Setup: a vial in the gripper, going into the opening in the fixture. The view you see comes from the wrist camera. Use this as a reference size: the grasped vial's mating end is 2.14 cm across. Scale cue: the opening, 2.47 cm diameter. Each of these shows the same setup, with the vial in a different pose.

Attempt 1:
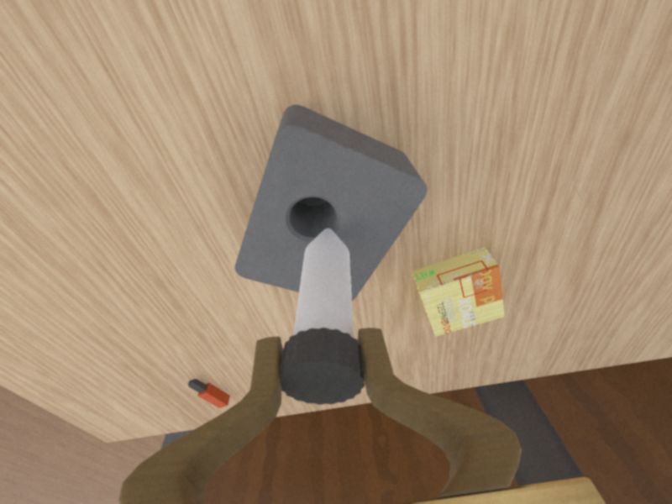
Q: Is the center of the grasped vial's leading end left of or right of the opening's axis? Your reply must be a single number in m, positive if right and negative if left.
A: 0.0076
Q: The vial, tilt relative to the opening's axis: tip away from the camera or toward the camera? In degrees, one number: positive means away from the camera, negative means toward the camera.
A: 0
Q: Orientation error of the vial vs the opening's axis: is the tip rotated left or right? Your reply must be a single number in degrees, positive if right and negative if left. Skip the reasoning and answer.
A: 4
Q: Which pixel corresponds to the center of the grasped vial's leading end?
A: (328, 232)

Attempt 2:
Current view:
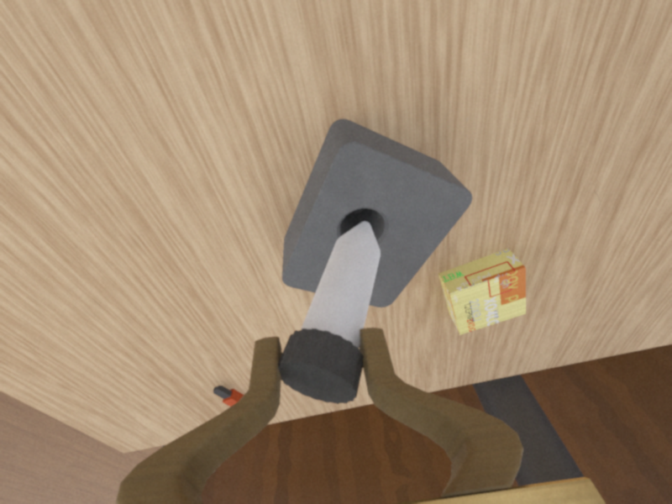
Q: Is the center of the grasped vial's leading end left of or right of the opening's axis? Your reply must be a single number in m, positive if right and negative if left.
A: 0.0019
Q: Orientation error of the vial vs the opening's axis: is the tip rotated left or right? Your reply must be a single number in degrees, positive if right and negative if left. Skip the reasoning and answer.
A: 22
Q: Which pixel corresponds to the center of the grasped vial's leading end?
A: (365, 225)

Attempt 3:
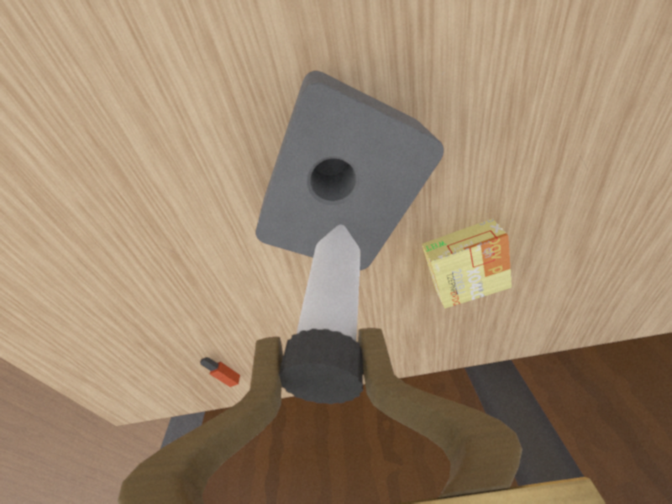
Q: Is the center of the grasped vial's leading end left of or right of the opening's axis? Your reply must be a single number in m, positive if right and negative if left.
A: 0.0002
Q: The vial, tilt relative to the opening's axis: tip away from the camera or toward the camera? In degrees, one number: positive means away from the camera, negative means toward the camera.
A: -1
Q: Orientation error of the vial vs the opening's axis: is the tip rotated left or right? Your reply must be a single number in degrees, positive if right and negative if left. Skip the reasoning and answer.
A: 10
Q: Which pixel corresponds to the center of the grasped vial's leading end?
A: (340, 229)

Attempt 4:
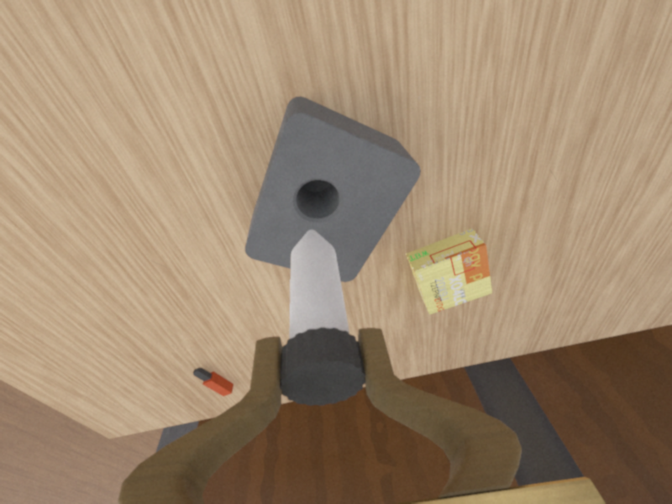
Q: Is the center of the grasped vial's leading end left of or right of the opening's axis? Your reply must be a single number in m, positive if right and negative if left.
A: -0.0051
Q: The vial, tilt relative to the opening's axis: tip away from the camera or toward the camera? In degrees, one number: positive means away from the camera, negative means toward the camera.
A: 0
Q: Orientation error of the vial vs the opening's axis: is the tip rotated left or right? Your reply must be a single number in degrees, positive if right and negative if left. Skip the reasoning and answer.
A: 0
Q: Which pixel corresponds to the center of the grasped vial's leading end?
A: (311, 233)

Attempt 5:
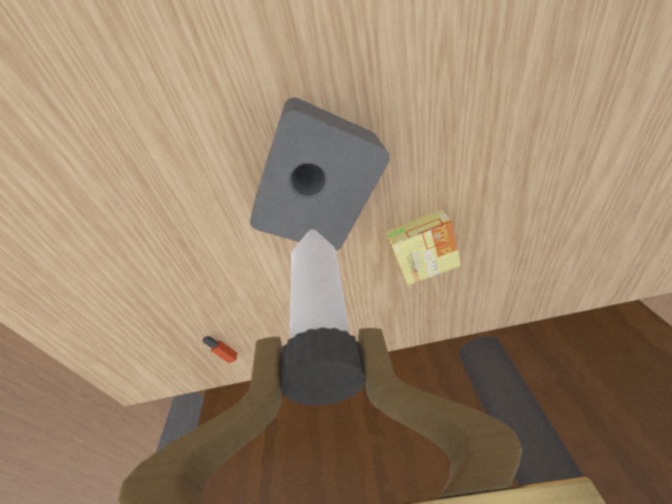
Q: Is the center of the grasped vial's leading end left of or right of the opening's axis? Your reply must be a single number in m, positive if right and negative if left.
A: 0.0000
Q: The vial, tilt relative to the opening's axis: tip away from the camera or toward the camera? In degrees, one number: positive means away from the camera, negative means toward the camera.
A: 0
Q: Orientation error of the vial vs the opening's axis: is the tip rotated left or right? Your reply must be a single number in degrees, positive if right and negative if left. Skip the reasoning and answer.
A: 0
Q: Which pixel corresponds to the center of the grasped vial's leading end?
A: (312, 233)

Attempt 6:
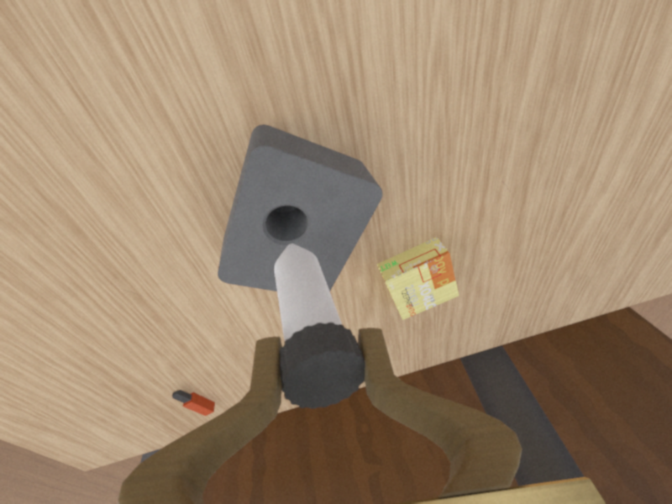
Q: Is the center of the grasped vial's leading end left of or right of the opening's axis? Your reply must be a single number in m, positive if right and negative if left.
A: 0.0008
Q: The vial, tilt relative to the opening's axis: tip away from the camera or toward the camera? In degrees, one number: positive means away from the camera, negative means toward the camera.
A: 6
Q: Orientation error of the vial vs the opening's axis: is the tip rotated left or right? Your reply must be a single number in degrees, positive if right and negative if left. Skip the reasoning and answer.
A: -3
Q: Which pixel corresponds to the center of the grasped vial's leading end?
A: (291, 248)

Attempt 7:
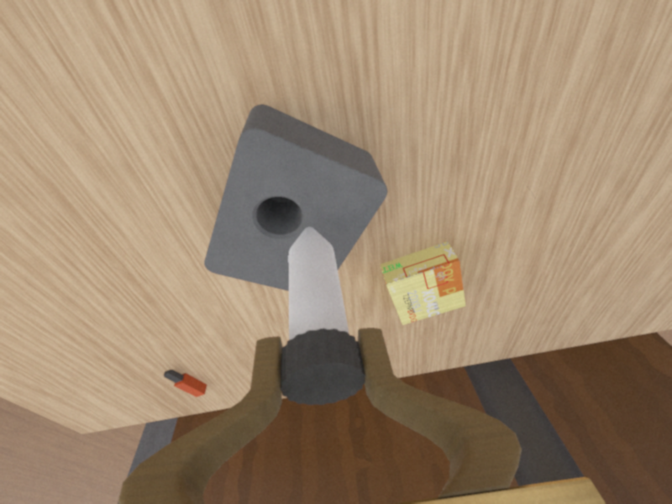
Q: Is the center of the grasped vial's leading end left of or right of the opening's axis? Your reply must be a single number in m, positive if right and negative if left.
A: 0.0156
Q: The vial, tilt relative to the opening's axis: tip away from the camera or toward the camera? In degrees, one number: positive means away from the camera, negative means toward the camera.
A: 1
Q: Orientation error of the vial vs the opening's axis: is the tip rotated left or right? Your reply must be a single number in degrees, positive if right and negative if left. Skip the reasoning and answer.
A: -1
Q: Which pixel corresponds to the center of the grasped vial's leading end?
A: (309, 231)

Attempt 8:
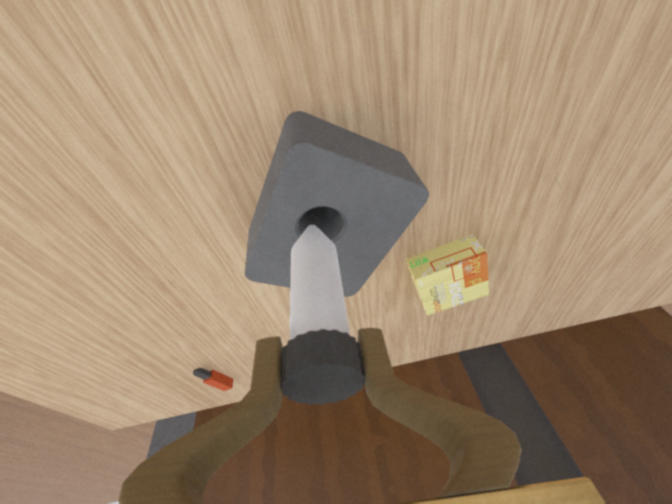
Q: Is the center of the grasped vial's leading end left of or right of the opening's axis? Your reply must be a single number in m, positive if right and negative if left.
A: -0.0050
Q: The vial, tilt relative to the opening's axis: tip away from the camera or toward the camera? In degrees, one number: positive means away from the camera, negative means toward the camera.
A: 4
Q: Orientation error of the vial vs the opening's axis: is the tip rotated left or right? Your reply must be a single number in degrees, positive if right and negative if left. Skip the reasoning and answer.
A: 2
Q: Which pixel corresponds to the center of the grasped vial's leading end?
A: (312, 229)
